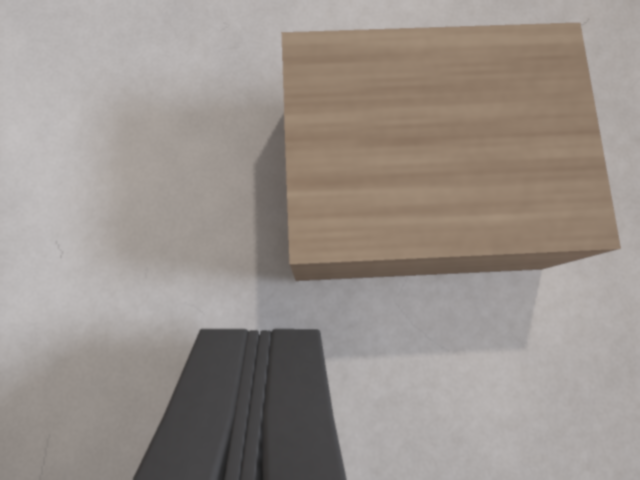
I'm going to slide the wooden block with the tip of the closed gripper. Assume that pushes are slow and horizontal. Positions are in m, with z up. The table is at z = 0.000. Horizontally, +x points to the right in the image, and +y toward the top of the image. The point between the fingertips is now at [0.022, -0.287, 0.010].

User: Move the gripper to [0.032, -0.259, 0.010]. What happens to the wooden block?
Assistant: It slides, and turns clockwise by about 15° (seen from above).

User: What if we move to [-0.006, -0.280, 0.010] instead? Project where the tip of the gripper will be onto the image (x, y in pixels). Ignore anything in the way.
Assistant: [128, 329]
